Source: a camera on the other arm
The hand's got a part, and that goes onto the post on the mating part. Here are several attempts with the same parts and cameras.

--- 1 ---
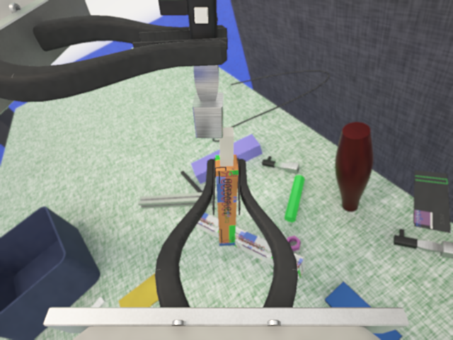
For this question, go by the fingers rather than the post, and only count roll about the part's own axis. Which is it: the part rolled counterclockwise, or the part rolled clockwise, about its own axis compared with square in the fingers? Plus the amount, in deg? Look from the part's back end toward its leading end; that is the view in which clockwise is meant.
0.0°

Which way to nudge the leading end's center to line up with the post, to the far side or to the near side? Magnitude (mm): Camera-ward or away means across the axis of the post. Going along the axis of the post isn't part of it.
far side, 1.8 mm

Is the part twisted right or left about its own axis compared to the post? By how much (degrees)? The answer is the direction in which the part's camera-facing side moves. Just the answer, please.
left, 3.8°

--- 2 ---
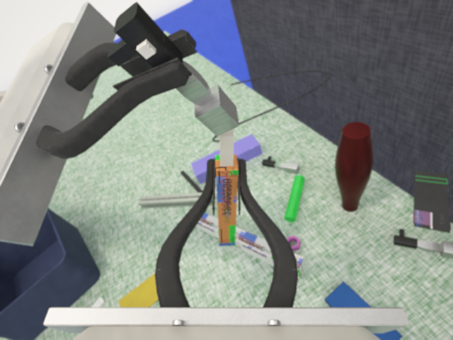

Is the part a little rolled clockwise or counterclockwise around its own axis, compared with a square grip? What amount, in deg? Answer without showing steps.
counterclockwise, 14.6°

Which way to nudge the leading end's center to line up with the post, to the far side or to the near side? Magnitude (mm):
0.0 mm

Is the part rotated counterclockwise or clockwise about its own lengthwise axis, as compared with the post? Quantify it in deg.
clockwise, 0.8°

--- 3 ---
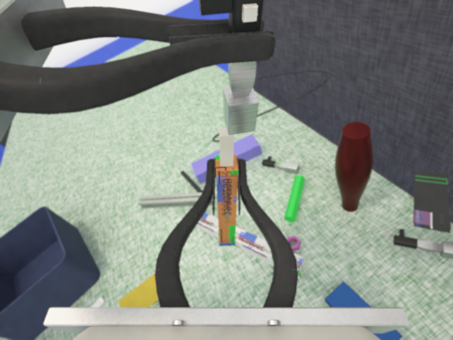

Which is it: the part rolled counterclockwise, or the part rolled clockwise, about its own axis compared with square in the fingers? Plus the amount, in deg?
0.0°

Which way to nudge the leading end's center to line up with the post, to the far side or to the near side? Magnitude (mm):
far side, 2.1 mm

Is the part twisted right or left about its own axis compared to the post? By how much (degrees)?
right, 9.2°

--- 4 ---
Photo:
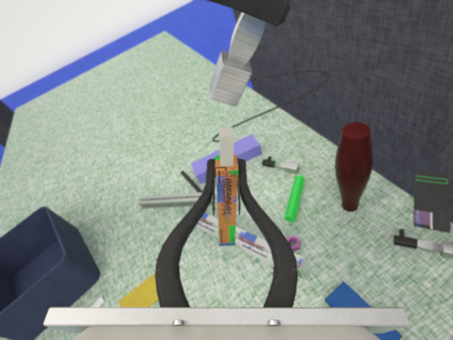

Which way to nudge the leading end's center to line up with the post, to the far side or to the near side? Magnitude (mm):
near side, 3.7 mm

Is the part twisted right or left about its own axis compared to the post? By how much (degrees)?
0.0°

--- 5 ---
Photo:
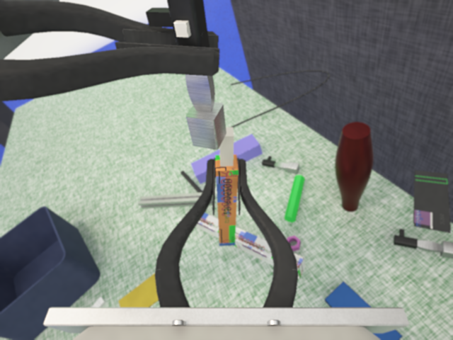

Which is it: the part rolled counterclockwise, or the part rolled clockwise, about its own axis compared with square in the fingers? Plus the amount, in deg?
clockwise, 22.0°

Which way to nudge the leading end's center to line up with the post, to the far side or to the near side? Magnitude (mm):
far side, 7.0 mm

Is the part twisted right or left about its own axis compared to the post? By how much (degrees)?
left, 22.0°

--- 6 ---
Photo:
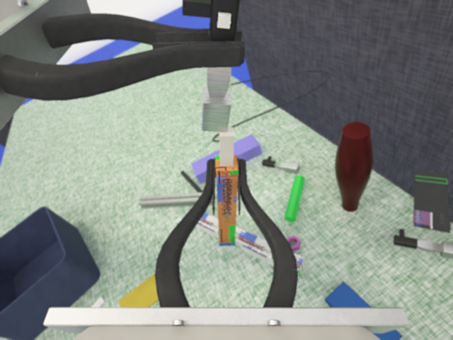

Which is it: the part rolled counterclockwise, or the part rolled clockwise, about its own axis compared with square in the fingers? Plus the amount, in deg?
clockwise, 0.7°

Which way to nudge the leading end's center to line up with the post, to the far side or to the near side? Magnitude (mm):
near side, 5.5 mm

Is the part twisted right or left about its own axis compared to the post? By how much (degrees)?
left, 0.9°

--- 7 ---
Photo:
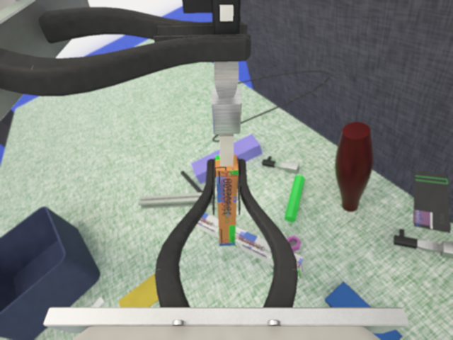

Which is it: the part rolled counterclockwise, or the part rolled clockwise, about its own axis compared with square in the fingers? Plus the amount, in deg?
0.0°

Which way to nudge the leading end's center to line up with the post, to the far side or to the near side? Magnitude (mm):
0.0 mm

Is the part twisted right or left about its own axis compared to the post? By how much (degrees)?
0.0°

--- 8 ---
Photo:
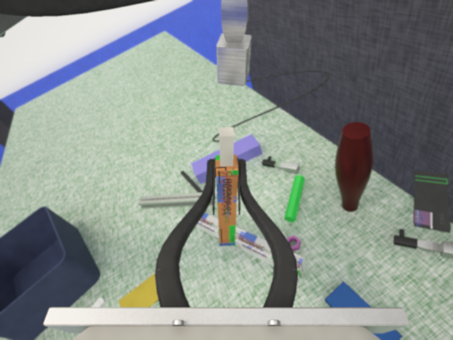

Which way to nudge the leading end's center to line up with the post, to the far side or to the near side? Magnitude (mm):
near side, 11.3 mm

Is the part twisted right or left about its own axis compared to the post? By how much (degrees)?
left, 13.0°
